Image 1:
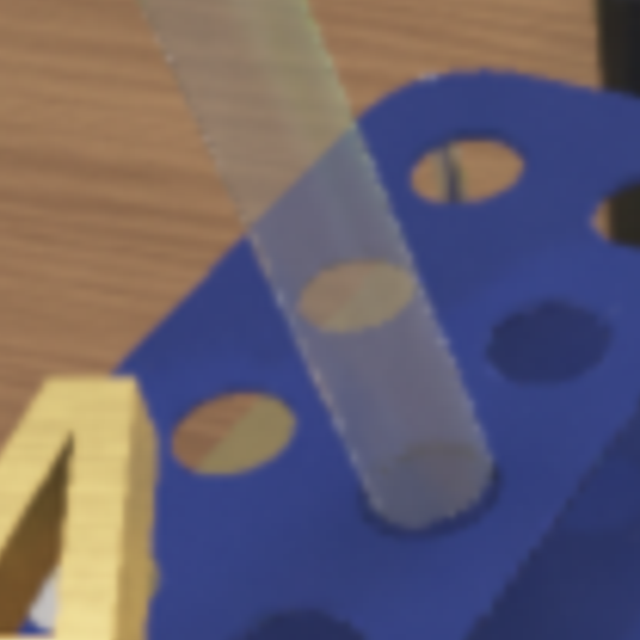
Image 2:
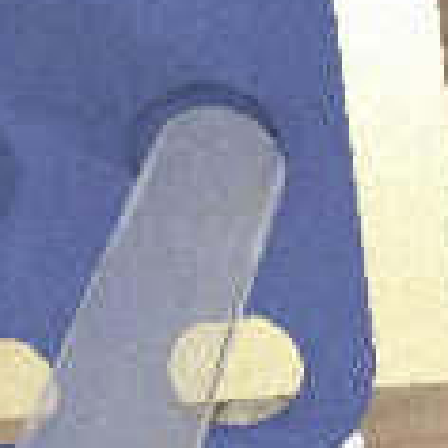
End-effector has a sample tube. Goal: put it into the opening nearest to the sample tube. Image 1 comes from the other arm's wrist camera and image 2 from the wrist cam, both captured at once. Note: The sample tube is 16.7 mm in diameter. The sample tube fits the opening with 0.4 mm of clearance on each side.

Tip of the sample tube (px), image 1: (434, 486)
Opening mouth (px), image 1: (428, 487)
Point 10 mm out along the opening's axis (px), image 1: (416, 431)
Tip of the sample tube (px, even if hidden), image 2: (218, 162)
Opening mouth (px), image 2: (204, 152)
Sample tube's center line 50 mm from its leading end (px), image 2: (128, 400)
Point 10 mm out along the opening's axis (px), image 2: (203, 189)
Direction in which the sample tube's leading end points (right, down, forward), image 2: [0.28, -0.38, 0.88]
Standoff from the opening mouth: 1.5 mm
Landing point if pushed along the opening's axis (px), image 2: (218, 157)
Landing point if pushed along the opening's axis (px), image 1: (436, 495)
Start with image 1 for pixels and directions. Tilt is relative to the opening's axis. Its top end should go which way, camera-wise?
Toward the camera.
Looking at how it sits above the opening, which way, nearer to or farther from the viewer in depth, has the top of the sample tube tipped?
Away from the viewer
